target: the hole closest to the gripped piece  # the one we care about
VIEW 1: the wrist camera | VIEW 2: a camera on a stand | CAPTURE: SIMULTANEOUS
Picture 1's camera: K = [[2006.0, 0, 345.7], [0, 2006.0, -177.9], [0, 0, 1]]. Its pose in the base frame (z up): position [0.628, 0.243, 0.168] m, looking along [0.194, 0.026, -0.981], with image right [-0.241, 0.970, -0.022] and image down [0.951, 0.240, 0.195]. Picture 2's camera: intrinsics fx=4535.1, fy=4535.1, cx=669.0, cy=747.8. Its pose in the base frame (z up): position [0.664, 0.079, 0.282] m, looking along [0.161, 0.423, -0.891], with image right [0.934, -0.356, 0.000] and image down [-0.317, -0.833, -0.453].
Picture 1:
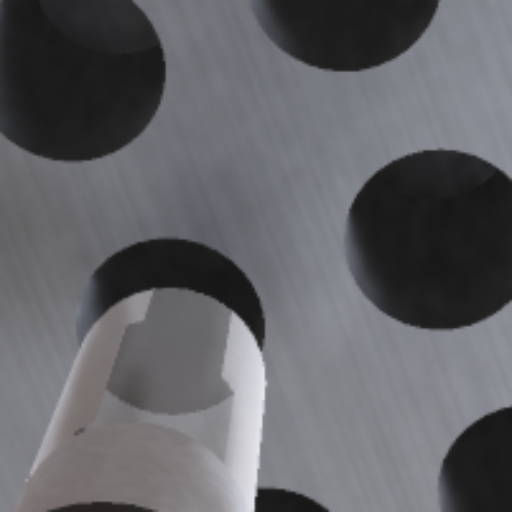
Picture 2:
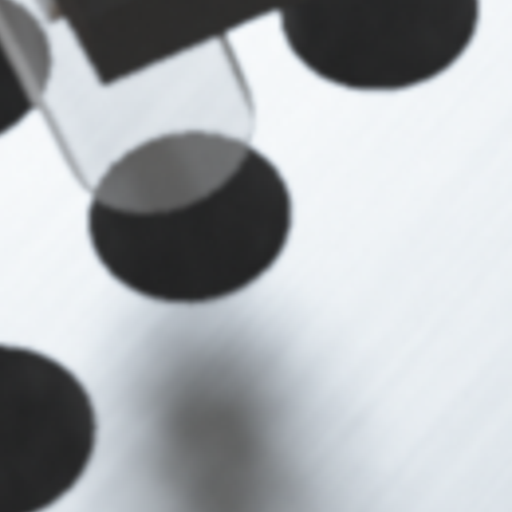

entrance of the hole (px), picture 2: (190, 216)
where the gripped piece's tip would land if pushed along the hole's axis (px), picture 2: (175, 209)
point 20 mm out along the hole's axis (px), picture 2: (159, 32)
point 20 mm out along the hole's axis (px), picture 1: (134, 472)
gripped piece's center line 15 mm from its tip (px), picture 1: (151, 459)
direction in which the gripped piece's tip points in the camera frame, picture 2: [0.14, 0.39, 0.91]

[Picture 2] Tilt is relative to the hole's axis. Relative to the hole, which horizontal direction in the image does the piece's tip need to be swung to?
Left

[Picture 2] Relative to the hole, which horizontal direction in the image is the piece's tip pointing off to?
Right
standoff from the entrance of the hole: 9 mm

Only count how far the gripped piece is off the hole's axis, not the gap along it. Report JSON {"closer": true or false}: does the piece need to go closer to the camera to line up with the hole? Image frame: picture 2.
{"closer": true}
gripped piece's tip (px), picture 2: (161, 132)

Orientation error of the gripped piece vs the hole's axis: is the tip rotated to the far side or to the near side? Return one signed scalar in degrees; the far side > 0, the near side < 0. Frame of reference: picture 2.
2
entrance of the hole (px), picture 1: (170, 327)
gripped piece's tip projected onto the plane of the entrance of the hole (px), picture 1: (184, 320)
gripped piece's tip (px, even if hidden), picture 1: (170, 377)

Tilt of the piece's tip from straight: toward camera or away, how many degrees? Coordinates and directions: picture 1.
Away, 9°
